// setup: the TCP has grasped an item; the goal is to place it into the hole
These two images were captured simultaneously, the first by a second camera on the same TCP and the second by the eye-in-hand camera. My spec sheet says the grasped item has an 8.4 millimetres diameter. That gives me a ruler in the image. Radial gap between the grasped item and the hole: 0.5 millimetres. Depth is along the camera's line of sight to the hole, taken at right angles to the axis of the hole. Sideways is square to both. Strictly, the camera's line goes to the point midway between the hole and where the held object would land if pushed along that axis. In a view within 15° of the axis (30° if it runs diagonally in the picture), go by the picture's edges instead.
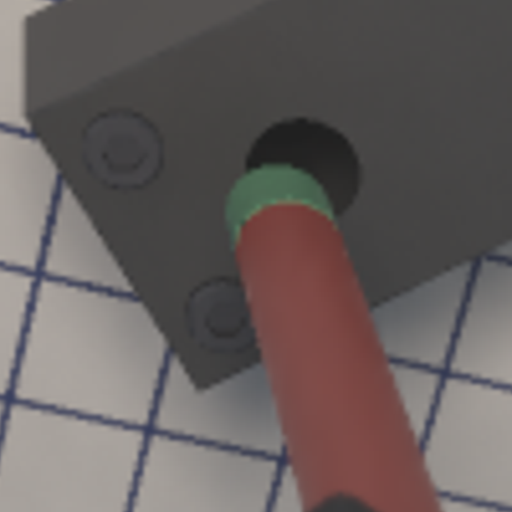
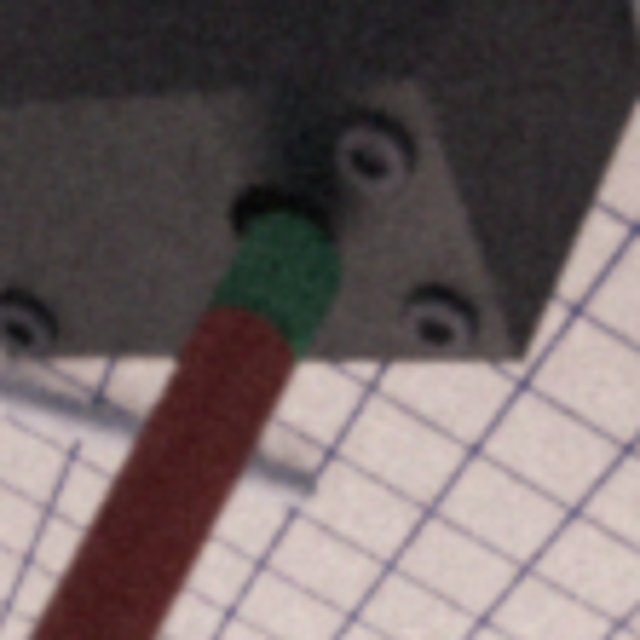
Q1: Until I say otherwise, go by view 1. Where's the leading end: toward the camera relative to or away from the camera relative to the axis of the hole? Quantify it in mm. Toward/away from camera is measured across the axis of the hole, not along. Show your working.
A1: View 1: leading end at (277, 210), hole at (303, 173)
View 2: leading end at (299, 249), hole at (283, 232)
Let g be the gap along the axis, d the offset away from view 1's camera, and s the offset to the right in view 1
s ≈ -2.9 mm
In view 1 it looks 2.4 mm out along the axis: 0.28 g + 0.96 d + 0.02 s = 2.4
In view 2 it looks 0.4 mm out along the axis: 0.76 g - 0.57 d + 0.32 s = 0.4
Solving: g = 3.0 mm, d = 1.7 mm
Final answer: 1.7 mm away
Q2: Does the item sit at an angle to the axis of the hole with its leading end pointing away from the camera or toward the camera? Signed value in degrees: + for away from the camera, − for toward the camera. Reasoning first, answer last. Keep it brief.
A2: If it were straight, the item would be seen about 17° from end-on
It's seen about 18° from end-on
Its rear end leans 18 - 17 = 1° away from the camera, so its leading end points toward the camera
Final answer: -1
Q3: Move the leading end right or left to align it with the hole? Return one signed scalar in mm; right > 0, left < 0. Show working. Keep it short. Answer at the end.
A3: Leading end at (277, 210), hole at (303, 173)
Gap along the axis ≈ 3.0 mm
Pushed straight in, it lands at (274, 200)
Its miss has a component of 35.1 px left
Scale that way ≈ 12.2 px/mm
Offset = 35.1 / 12.2 = 2.9 mm
Final answer: 2.9
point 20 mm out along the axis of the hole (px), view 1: (325, 245)
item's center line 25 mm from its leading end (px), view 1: (309, 310)
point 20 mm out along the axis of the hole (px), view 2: (189, 417)
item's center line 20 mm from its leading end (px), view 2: (201, 434)
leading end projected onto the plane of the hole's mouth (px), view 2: (313, 221)
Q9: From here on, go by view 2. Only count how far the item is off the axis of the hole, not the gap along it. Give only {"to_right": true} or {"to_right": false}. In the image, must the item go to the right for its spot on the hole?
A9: {"to_right": false}
